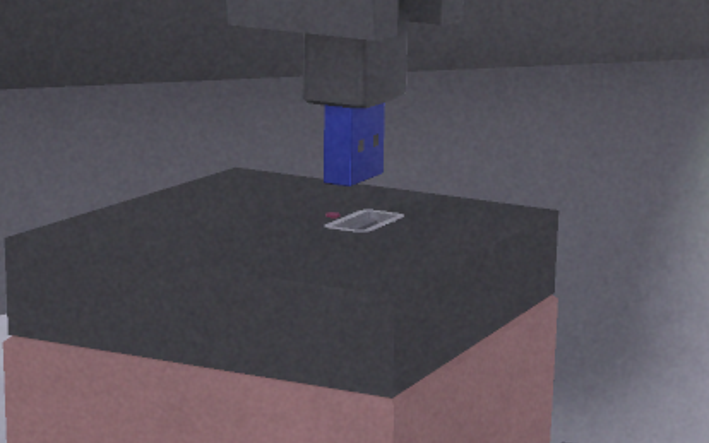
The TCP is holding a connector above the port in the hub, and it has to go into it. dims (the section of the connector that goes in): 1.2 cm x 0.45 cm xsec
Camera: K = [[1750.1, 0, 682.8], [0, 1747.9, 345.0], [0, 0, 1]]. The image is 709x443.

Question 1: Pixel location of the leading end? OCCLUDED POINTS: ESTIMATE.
(353, 178)

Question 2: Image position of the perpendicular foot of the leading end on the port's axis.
(366, 180)

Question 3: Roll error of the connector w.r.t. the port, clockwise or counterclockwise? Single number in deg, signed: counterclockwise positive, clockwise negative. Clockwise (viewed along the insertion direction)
2

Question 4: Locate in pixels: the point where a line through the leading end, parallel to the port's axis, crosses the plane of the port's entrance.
(352, 218)

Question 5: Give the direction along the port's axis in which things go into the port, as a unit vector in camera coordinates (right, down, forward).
[-0.07, 0.96, 0.28]

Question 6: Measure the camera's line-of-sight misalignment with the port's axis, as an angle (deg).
77

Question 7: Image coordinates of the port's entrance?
(365, 220)

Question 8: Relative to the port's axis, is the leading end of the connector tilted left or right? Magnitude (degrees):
0°

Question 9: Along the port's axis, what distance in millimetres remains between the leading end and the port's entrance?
6.1 mm

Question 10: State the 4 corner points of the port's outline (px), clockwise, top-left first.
(330, 226), (368, 211), (398, 215), (362, 230)

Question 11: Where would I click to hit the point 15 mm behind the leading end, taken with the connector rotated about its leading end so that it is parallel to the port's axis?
(355, 79)

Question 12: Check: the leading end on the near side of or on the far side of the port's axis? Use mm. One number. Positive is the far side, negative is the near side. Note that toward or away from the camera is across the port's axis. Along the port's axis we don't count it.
1.3

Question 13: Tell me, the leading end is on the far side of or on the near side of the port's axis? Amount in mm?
1.3 mm to the far side

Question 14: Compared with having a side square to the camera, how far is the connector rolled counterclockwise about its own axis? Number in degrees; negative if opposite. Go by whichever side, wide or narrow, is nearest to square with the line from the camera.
-24
